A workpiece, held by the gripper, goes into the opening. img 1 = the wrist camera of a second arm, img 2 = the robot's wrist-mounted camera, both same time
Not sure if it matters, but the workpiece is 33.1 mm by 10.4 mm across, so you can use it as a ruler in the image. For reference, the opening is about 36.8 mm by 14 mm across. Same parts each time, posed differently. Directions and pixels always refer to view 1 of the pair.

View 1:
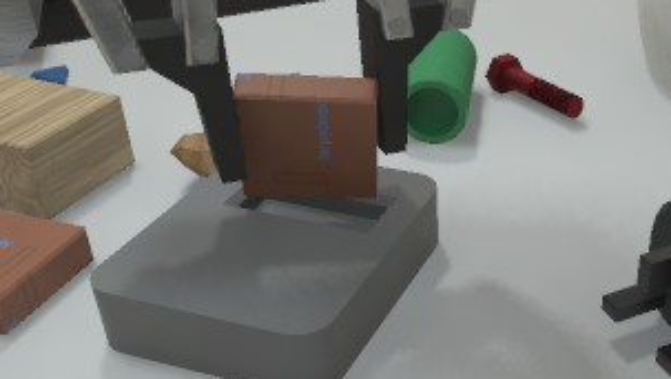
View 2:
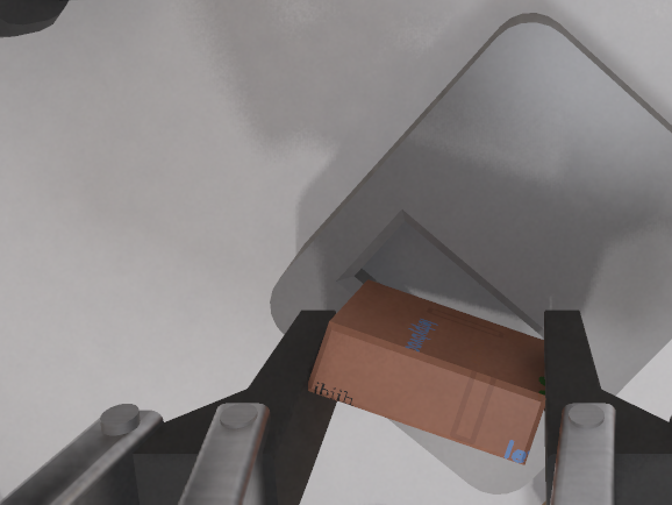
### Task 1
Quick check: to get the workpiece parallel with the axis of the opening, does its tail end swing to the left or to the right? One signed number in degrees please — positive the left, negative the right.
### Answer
2

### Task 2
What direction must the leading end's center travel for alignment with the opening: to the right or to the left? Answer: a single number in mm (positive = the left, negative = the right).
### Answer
1

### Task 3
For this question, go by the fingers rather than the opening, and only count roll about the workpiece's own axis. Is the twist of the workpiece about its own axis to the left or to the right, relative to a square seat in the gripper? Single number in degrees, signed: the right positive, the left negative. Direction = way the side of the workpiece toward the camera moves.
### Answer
-19

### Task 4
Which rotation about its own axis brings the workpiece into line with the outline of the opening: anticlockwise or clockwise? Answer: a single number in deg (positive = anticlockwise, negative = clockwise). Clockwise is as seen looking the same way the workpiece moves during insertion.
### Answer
-23

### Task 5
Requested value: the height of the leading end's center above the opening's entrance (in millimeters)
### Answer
3 mm

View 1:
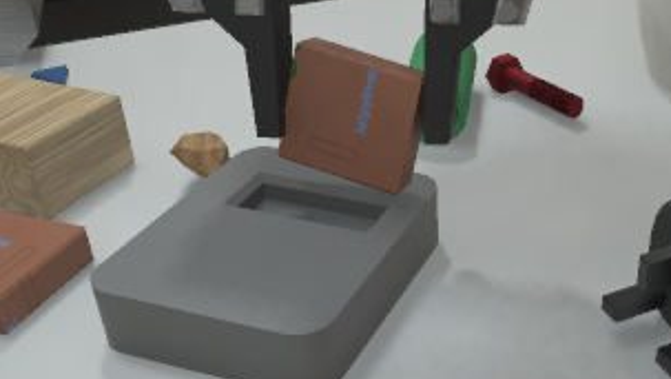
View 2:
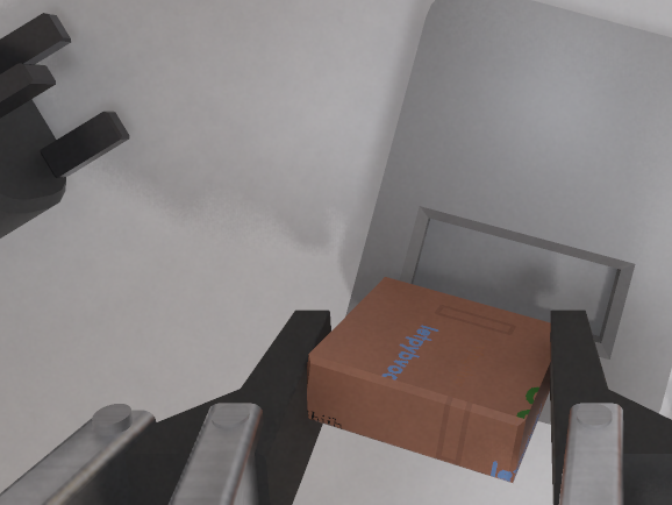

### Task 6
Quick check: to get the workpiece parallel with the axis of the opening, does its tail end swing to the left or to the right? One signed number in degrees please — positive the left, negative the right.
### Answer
15

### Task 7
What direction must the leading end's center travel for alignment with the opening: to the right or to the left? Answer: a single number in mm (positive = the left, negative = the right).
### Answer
9

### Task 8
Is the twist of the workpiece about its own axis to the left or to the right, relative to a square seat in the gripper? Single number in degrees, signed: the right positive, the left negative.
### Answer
-11

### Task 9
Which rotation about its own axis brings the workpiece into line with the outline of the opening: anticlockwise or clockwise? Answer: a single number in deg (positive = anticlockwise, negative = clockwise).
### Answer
-3

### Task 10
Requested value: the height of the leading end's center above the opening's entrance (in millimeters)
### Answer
5 mm

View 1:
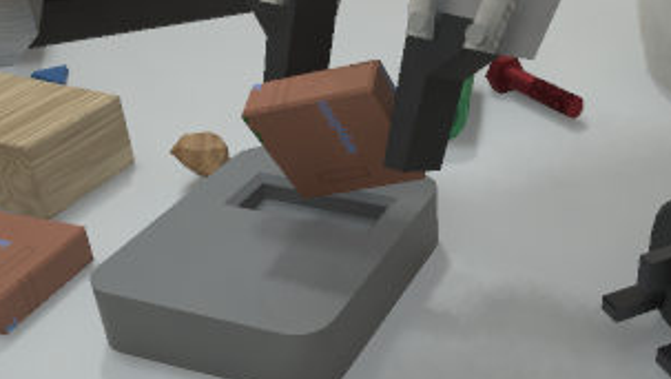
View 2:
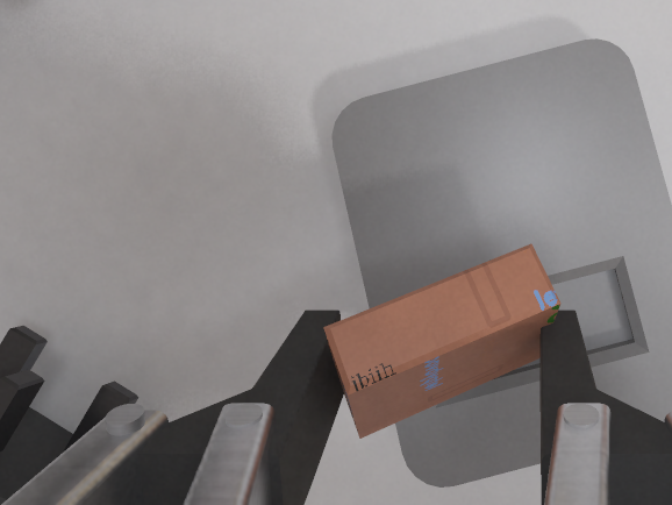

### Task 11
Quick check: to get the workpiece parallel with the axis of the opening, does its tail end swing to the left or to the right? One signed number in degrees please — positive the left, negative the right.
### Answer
-23

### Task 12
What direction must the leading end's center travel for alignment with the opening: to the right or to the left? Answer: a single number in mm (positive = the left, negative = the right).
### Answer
15

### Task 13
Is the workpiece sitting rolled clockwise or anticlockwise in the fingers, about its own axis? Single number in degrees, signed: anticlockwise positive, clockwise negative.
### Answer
25

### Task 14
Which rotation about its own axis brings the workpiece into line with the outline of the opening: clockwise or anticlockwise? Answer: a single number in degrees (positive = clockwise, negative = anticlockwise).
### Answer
10

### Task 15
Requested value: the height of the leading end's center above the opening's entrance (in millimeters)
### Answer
10 mm
